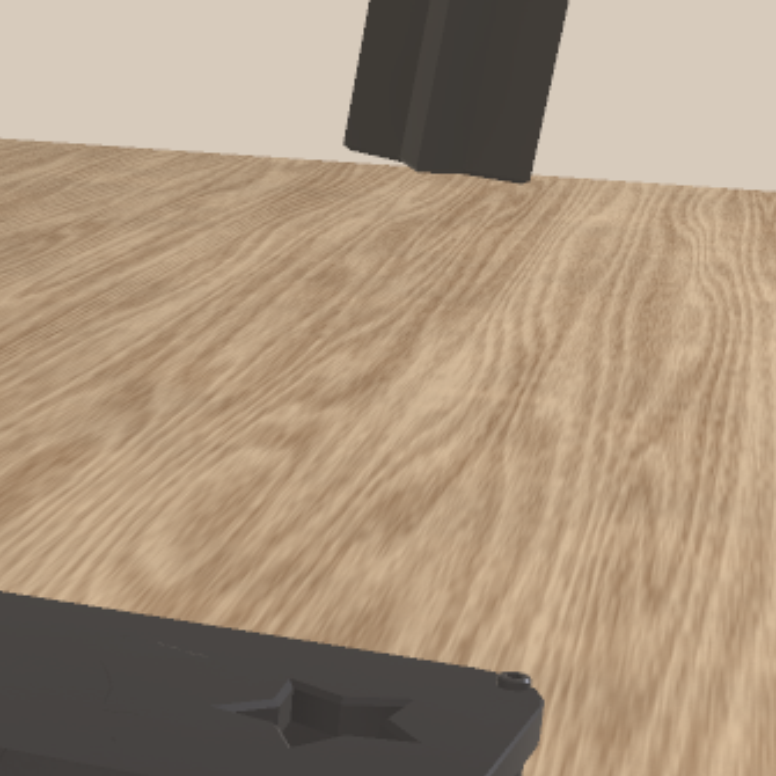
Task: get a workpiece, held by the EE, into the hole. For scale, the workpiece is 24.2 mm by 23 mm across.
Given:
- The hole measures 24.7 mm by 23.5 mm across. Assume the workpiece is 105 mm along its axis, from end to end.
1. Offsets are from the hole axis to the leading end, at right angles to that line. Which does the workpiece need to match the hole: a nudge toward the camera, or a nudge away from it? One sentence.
It needs a nudge toward the camera.
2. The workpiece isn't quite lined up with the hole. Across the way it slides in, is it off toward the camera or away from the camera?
away
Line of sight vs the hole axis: 71 deg
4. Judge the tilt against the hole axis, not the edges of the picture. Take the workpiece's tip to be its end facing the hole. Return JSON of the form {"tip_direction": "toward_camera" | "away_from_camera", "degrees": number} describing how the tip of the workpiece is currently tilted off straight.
{"tip_direction": "away_from_camera", "degrees": 2}
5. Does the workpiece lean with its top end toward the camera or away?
toward
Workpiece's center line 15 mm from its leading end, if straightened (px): [455, 38]
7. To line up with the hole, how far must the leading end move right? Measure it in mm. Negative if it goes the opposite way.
-8
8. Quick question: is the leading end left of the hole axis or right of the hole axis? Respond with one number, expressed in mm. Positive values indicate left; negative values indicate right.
-8
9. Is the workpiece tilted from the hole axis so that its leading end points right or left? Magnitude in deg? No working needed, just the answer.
Left, 6 deg
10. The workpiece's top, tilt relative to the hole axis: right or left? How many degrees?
Right, 6 deg
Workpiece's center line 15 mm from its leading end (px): [467, 39]
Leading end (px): [442, 164]
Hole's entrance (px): [324, 714]
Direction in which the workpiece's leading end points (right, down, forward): [-0.13, 0.90, 0.42]
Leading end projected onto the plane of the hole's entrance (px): [392, 668]
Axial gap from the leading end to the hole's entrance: 66 mm
